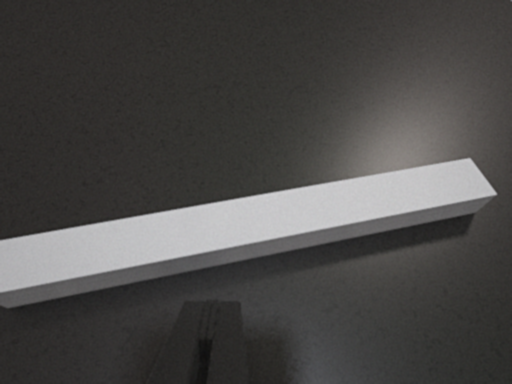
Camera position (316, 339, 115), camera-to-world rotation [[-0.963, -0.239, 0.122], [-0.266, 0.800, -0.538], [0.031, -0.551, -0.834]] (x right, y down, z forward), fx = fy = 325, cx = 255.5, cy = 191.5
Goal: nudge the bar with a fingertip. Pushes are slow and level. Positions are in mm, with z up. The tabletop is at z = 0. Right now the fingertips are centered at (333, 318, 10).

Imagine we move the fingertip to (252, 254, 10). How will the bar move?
It slides along with almost no turn.

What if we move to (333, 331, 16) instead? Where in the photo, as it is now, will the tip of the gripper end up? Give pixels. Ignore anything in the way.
(194, 356)

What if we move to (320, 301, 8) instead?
(263, 273)
